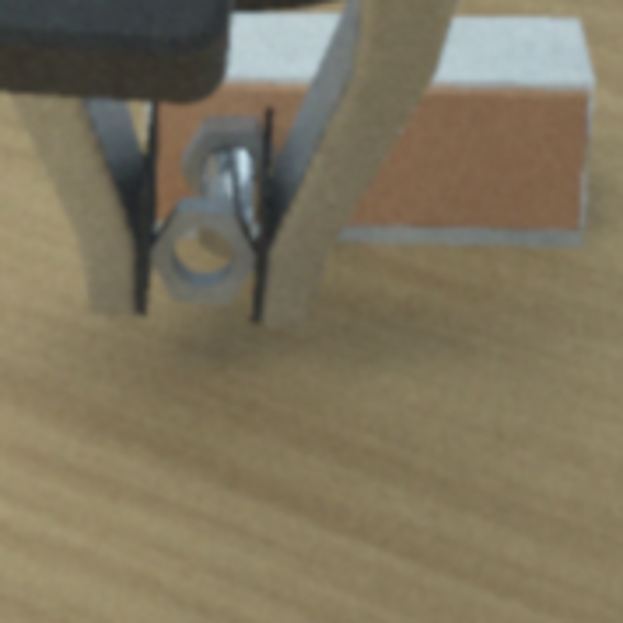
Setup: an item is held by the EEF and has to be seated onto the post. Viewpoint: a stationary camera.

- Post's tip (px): [223, 232]
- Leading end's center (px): [204, 243]
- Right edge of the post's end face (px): [250, 235]
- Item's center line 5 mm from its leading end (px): [203, 252]
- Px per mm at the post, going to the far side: 5.2
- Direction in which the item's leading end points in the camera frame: [0.05, -0.35, 0.94]
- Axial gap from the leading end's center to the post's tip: 12 mm
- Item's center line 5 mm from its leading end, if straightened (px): [203, 255]
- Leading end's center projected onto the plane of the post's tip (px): [208, 216]
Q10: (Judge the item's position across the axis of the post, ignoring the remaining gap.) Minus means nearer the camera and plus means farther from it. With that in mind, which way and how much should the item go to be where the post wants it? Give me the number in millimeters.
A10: +3 mm
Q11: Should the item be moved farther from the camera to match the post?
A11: Yes
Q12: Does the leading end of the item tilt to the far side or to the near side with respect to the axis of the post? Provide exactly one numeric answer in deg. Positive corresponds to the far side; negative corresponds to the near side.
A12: 6
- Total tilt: 6 degrees
